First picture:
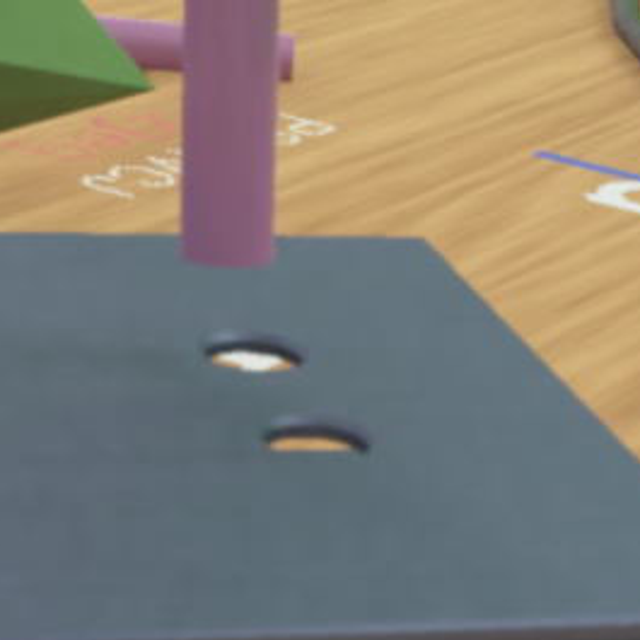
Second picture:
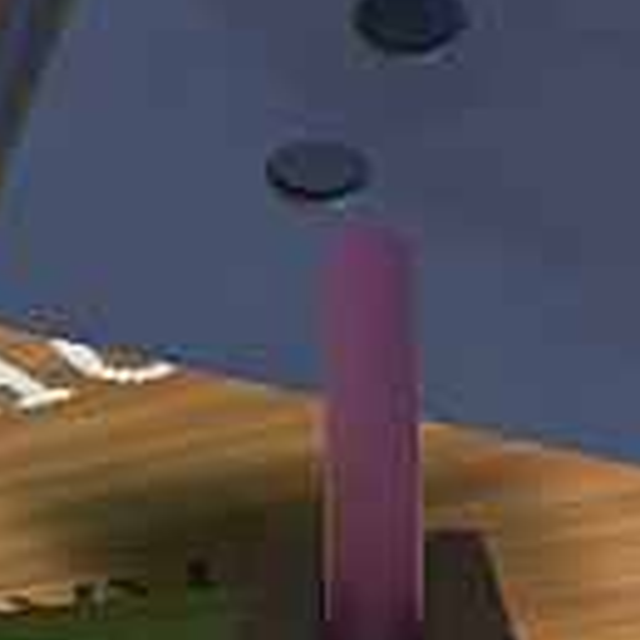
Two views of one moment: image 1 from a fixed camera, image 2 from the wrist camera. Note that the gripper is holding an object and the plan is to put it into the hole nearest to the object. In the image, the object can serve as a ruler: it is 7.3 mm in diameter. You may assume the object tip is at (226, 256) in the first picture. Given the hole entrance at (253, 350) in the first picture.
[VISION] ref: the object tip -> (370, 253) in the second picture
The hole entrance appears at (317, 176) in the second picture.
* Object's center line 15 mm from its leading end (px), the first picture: (230, 62)
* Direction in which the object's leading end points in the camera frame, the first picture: [-0.06, 0.95, 0.32]
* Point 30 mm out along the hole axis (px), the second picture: (316, 492)
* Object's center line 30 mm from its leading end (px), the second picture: (373, 601)
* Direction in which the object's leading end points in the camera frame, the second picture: [-0.01, -0.93, 0.36]
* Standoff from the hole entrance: 8.6 mm
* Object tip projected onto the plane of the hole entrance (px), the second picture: (369, 168)
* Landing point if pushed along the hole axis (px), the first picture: (218, 361)
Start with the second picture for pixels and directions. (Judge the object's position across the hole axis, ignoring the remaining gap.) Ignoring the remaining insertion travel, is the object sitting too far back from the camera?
No.
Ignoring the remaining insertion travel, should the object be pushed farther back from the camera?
Yes.
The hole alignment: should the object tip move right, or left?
Left
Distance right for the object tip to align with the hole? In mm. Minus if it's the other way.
-4.2
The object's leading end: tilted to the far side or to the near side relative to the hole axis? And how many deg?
Near side, 5 degrees
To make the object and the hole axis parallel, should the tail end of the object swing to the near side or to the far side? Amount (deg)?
Near side, 5 degrees
